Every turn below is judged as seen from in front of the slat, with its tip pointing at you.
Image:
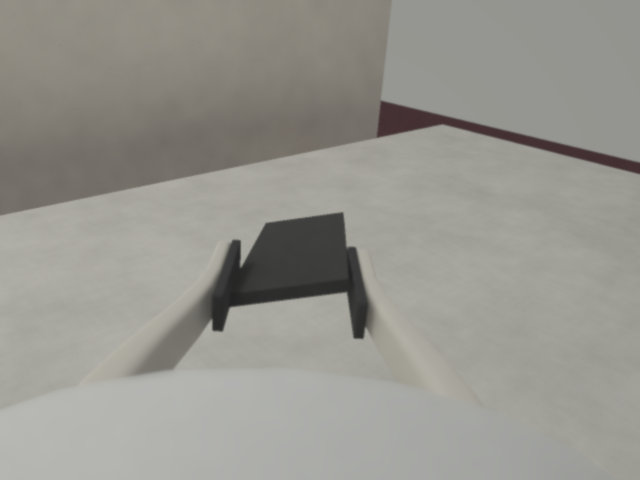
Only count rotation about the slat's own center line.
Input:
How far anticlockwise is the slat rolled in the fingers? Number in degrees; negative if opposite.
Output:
-12
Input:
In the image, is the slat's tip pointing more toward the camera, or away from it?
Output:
Away
